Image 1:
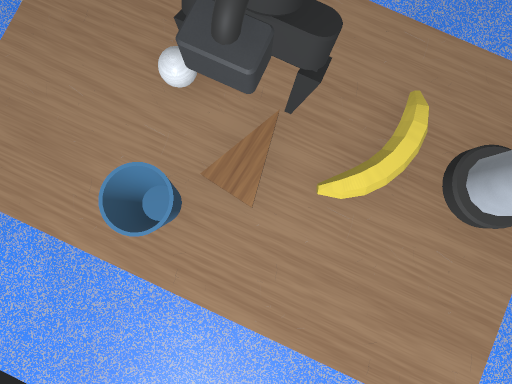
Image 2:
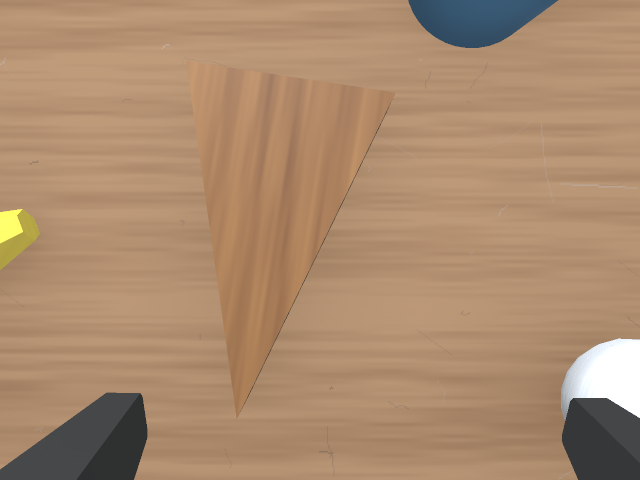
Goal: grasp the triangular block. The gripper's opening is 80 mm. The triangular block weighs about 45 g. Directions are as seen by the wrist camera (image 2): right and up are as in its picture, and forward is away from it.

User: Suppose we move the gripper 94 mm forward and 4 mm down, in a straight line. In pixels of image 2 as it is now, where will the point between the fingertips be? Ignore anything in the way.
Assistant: (337, 341)

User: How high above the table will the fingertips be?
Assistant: -17 mm

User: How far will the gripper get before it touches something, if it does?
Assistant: About 76 mm

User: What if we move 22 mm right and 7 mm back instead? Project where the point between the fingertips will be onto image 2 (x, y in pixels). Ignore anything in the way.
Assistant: (482, 428)

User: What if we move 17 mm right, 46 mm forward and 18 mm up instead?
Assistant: (404, 293)

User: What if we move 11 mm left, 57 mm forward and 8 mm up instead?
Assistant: (306, 324)

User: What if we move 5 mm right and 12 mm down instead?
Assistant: (382, 478)
